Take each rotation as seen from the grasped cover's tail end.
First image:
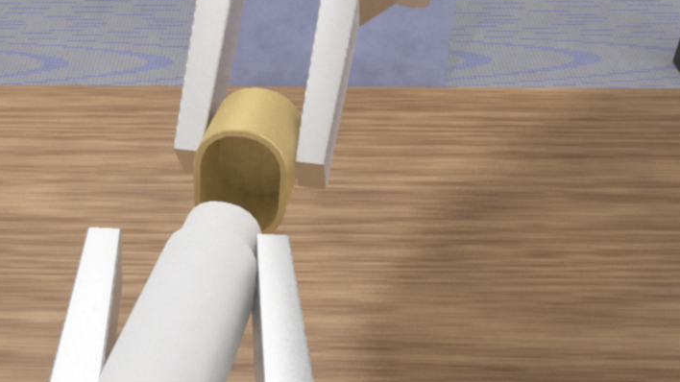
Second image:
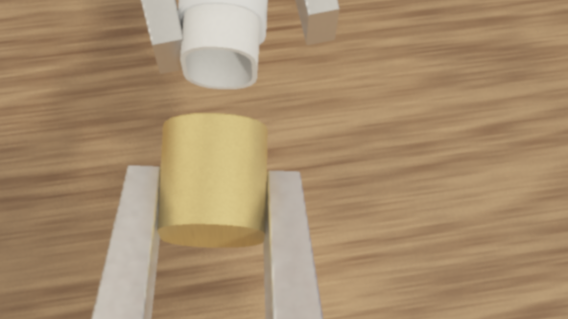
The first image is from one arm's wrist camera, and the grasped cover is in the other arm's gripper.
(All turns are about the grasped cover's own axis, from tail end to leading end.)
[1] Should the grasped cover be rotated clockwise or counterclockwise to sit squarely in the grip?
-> clockwise

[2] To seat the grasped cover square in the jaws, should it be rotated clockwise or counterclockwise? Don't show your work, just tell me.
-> clockwise
